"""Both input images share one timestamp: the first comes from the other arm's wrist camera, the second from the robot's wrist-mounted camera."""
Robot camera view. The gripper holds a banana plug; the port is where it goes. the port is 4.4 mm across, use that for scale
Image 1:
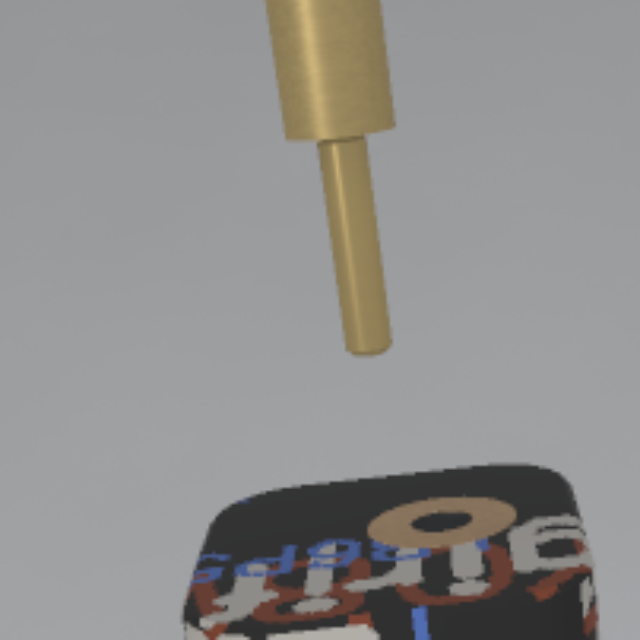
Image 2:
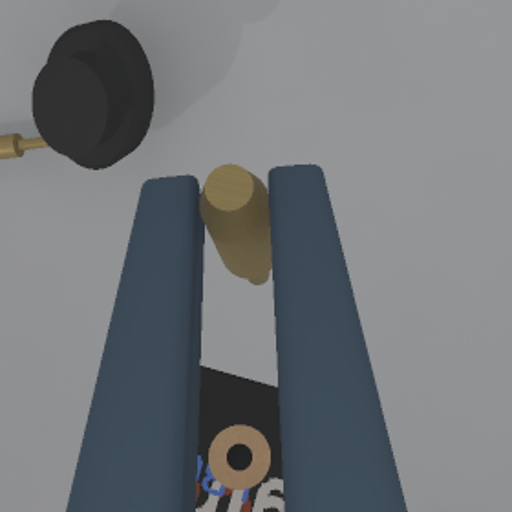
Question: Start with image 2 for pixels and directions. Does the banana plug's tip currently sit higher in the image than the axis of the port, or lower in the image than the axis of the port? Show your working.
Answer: Tip at [258, 274], port at [239, 457]
Gap along the axis ≈ 5.7 mm
Pushed straight in, it lands at [260, 280]
Its miss has a component of 176.1 px toward the top of the picture
Scale that way ≈ 5.94 px/mm
Offset = 176.1 / 5.94 = 29.6 mm
Answer: higher
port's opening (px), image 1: [441, 521]
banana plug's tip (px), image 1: [369, 352]
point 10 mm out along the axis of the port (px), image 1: [424, 381]
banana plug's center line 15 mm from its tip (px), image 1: [345, 170]
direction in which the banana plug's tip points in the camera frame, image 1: [0.10, 0.91, 0.39]
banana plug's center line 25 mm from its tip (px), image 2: [246, 238]
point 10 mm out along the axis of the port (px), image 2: [234, 455]
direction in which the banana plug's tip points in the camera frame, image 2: [0.03, 0.30, 0.95]
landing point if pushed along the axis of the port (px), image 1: [378, 417]

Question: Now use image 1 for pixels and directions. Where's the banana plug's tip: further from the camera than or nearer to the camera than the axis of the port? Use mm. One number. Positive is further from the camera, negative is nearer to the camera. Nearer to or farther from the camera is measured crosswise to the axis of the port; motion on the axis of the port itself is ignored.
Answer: 29.6

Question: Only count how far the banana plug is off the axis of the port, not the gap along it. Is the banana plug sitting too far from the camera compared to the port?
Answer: Yes
